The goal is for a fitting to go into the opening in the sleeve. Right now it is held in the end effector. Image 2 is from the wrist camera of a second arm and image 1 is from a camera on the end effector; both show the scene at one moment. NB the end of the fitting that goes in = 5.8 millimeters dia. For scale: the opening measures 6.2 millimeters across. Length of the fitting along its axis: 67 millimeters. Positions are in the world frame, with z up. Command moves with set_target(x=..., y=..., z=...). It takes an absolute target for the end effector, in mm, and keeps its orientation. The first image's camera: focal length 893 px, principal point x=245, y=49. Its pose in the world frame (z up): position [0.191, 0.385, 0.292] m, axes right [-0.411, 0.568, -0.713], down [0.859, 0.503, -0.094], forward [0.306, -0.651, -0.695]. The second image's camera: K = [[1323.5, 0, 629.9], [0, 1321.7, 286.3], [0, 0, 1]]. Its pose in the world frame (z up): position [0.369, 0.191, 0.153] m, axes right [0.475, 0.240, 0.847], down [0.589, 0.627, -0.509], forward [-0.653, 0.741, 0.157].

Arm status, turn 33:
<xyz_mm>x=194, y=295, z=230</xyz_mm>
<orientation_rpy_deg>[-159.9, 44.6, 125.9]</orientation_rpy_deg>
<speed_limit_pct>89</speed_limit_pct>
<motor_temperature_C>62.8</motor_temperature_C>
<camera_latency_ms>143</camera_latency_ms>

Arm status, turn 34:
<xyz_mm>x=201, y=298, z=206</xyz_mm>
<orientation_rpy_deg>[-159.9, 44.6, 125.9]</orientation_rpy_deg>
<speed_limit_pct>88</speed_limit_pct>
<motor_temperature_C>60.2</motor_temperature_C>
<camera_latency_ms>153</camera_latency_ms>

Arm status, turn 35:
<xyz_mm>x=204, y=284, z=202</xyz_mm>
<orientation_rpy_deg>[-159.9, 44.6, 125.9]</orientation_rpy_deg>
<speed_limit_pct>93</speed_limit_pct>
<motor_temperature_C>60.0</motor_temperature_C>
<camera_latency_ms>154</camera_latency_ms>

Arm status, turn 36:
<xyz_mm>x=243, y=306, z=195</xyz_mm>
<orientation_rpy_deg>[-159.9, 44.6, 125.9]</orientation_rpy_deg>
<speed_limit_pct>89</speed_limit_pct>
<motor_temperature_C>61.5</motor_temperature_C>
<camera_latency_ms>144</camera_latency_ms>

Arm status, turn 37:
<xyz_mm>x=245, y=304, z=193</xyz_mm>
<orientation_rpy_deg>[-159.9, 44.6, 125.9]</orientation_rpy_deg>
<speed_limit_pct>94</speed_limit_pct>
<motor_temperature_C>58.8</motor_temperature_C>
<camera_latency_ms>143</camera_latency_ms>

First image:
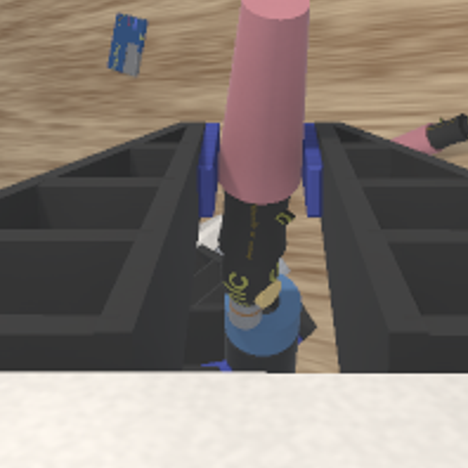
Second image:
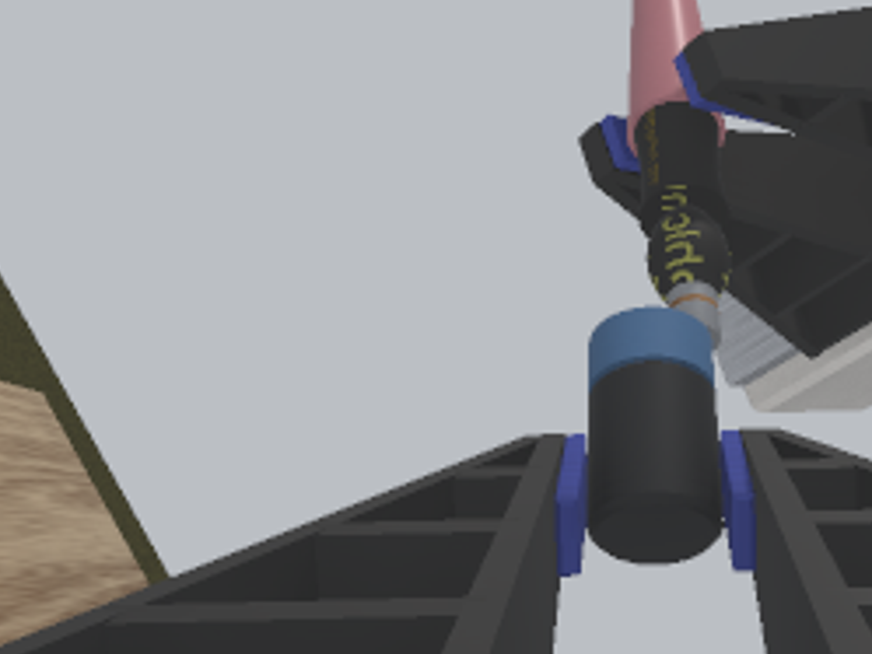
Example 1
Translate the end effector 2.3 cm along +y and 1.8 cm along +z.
set_target(x=245, y=327, z=211)
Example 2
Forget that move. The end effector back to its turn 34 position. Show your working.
Now at x=245, y=304, z=193
Move by x=-44, y=-6, z=13
x: 245 - 44 = 201
y: 304 - 6 = 298
z: 193 + 13 = 206
Answer: set_target(x=201, y=298, z=206)
